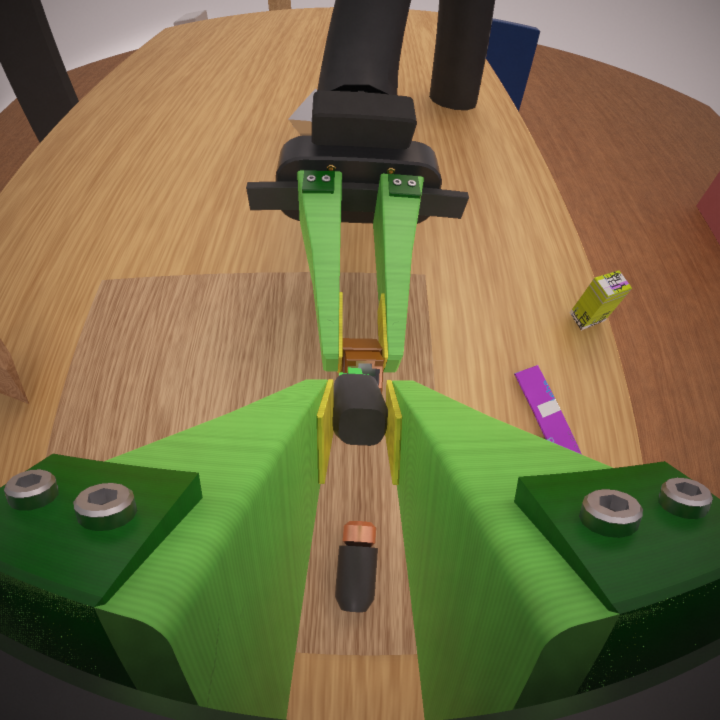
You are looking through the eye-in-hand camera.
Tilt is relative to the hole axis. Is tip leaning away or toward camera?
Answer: away
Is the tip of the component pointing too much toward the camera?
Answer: No
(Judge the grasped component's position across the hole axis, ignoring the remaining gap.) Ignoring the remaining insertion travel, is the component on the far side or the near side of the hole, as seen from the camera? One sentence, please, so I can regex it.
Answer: It is on the near side.
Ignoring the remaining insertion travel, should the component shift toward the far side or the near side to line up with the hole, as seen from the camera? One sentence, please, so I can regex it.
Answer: It should shift toward the far side.
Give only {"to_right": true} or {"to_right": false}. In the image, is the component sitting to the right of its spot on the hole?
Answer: {"to_right": false}
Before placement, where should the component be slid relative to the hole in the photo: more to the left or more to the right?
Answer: It should be slid more to the right.
